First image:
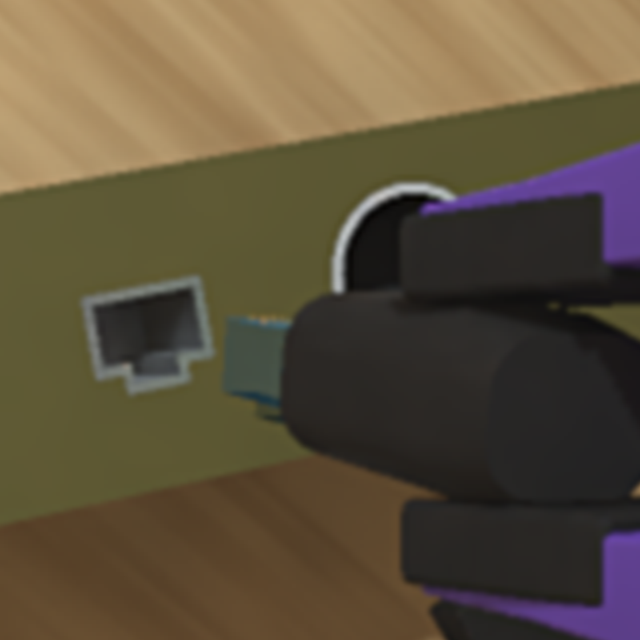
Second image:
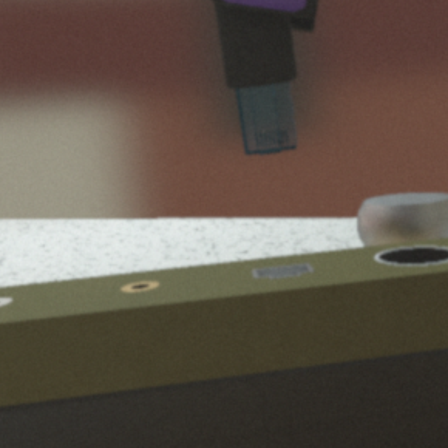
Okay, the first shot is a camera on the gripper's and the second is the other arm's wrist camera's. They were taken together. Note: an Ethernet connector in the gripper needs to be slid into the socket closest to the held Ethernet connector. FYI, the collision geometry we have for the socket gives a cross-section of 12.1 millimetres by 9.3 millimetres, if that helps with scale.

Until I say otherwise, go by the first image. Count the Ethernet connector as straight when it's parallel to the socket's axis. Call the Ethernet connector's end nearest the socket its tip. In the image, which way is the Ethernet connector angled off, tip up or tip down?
Tip up
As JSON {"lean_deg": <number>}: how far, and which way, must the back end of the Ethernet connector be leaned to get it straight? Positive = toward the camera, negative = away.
{"lean_deg": -3}
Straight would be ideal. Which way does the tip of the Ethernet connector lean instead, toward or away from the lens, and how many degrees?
Away from the lens, 3°
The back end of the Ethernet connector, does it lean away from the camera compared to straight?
No
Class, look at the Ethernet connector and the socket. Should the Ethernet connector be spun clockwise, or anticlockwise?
anticlockwise
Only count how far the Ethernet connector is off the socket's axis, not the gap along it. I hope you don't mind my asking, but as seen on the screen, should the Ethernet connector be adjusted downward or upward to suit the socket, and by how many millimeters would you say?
Upward, 3.9 mm
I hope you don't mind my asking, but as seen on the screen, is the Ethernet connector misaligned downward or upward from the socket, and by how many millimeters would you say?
Downward, 3.9 mm
